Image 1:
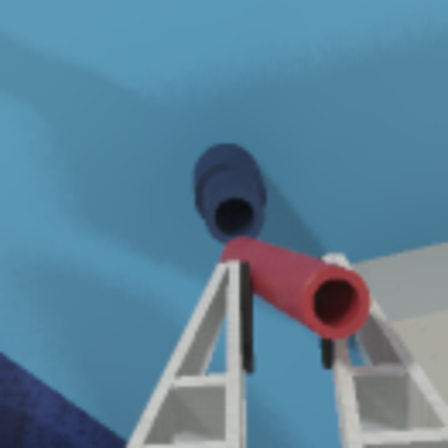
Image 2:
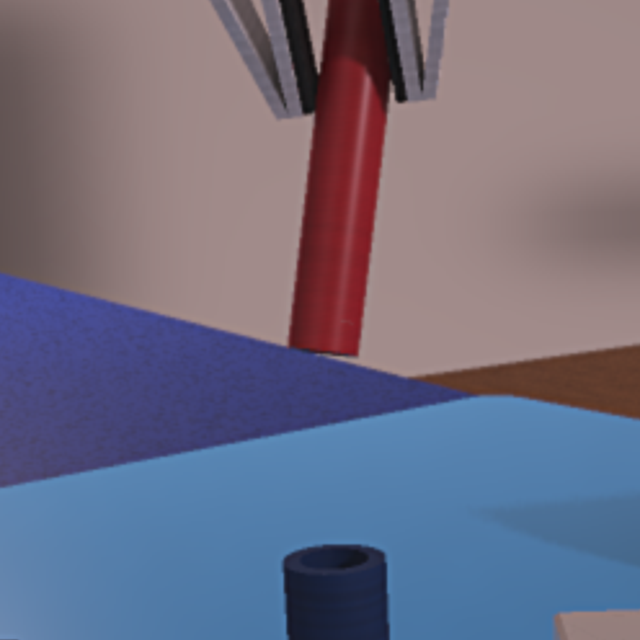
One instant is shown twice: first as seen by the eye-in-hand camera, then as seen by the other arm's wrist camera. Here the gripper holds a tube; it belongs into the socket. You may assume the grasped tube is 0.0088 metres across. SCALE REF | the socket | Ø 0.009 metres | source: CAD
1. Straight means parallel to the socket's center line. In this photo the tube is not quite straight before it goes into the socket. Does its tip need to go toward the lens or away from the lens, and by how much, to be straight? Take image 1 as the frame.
Toward the lens, 13°
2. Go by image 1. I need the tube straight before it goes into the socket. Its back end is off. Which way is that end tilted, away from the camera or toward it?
Toward the camera.
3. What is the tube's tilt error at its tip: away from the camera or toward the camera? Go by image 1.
The tip is off by 13° away from the camera.
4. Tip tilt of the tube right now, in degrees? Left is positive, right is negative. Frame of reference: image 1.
+9°
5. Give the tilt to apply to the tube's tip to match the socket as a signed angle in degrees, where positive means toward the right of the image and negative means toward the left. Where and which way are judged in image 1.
+9°
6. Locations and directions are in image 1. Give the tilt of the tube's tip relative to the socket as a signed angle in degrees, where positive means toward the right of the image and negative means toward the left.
-9°
